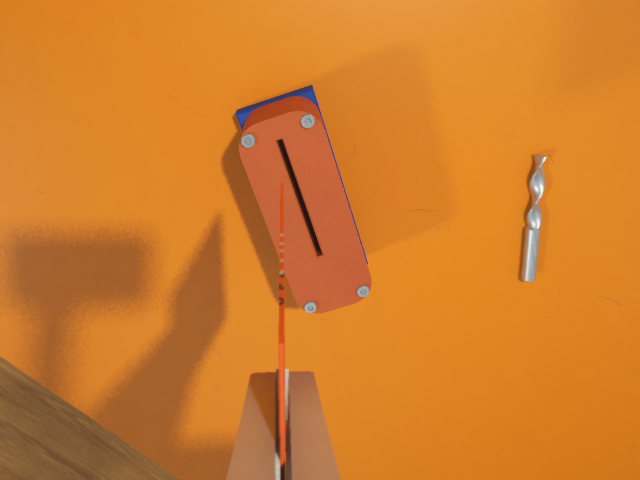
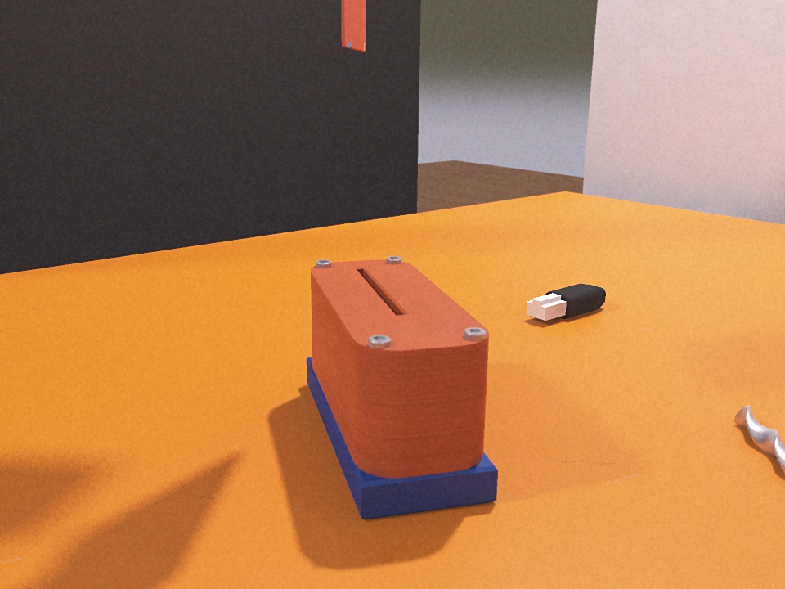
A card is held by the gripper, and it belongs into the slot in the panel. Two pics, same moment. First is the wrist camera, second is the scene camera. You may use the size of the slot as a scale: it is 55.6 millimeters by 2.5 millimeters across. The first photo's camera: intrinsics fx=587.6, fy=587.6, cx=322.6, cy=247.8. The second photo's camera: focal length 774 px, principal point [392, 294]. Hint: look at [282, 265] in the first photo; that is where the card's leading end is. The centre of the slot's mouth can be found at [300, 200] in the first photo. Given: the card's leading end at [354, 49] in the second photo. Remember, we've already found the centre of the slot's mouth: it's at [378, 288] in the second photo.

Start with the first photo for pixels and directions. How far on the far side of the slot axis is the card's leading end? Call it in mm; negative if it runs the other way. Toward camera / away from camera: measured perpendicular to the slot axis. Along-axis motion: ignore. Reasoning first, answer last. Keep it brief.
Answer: The first photo: tip at [282, 265], slot at [300, 200]
The second photo: tip at [354, 49], slot at [378, 288]
Let g be the gap along the axis, d the offset away from the first photo's camera, and s the offset to the right in the first photo
s ≈ -7.5 mm
In the first photo it looks 19.5 mm out along the axis: 0.33 g + 0.94 d + 0.04 s = 19.5
In the second photo it looks 71.0 mm out along the axis: 0.96 g - 0.27 d - 0.01 s = 71.0
Solving: g = 72.6 mm, d = -4.4 mm
Answer: -4.4
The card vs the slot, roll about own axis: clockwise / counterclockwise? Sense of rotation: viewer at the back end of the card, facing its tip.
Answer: clockwise
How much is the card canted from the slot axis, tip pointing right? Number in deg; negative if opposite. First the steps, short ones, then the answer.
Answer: Tip at [282, 265]
50 mm back along its center line: [282, 356]
If it were straight, that would be at [282, 356]
The difference has a component of 0.0 px left
At about 4.25 px/mm, that's 0.0 / 4.25 = 0.0 mm
Its back end leans asin(0.0 / 50) = 0° that way
Answer: 0
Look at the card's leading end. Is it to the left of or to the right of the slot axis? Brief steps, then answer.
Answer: Tip at [282, 265], slot at [300, 200]
Gap along the axis ≈ 72.4 mm
Pushed straight in, it lands at [282, 191]
Its miss has a component of 17.5 px left
Scale that way ≈ 2.34 px/mm
Offset = 17.5 / 2.34 = 7.5 mm
Answer: left
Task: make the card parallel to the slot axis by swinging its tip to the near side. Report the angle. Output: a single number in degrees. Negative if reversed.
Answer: 0
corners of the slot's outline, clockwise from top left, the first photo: [276, 141], [282, 139], [322, 255], [317, 257]
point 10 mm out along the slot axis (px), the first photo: [301, 209]
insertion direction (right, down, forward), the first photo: [-0.06, -0.41, 0.91]
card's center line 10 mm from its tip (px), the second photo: [354, 13]
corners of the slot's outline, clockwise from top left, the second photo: [356, 267], [363, 267], [405, 314], [397, 314]
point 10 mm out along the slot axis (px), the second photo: [378, 257]
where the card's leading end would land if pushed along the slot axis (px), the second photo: [355, 284]
